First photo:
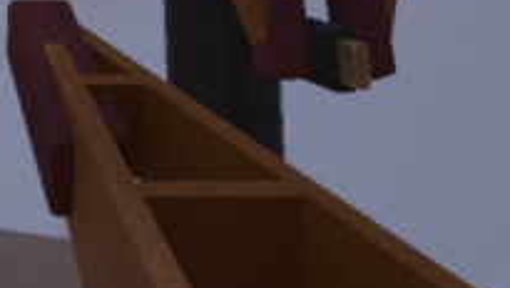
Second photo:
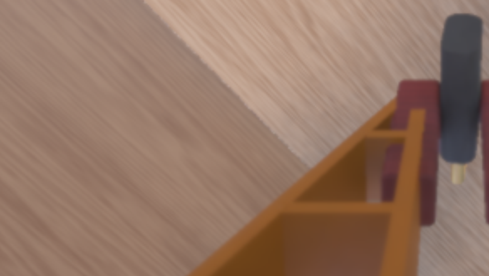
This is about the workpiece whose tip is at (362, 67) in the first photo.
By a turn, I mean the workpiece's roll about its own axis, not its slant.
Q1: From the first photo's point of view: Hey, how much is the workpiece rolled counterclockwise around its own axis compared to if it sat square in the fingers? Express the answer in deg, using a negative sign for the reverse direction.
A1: 6

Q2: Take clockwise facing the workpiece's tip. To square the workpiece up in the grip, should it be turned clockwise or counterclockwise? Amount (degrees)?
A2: 6° clockwise

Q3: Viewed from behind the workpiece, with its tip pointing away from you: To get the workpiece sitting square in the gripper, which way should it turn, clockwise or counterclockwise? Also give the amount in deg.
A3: 6° counterclockwise
